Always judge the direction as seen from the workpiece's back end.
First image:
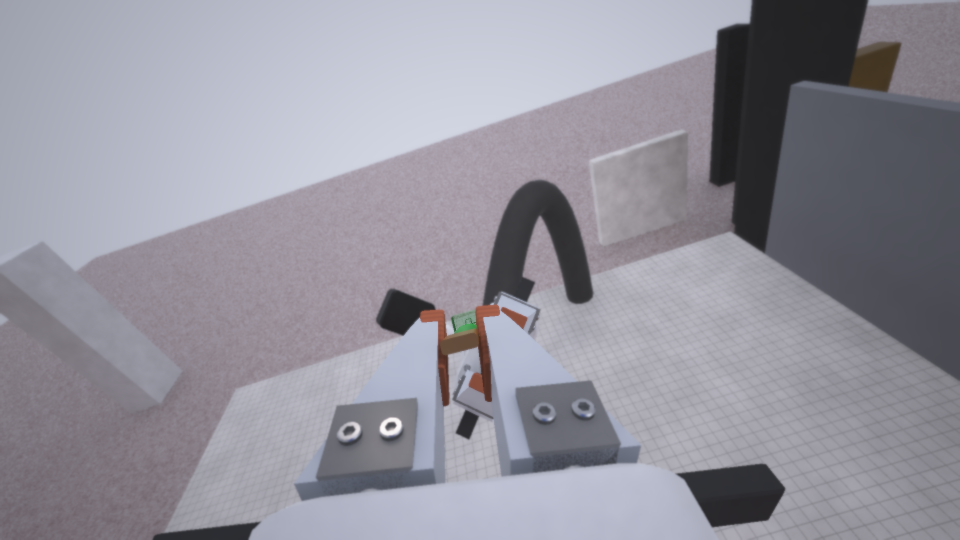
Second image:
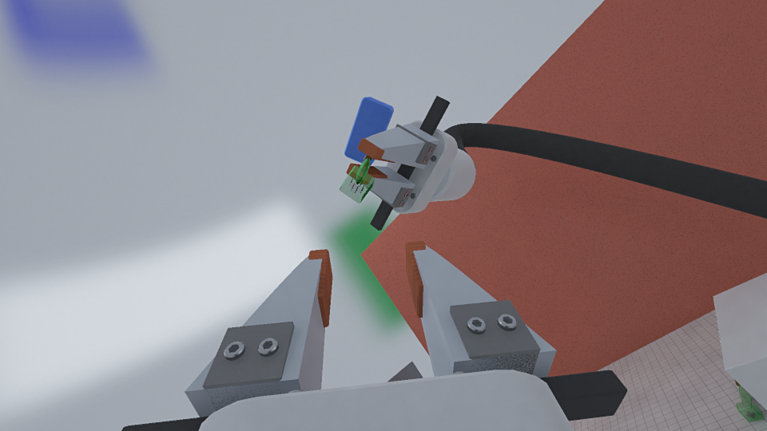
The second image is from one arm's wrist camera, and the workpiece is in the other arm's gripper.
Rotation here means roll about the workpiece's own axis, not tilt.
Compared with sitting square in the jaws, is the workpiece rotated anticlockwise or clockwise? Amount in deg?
anticlockwise, 9°
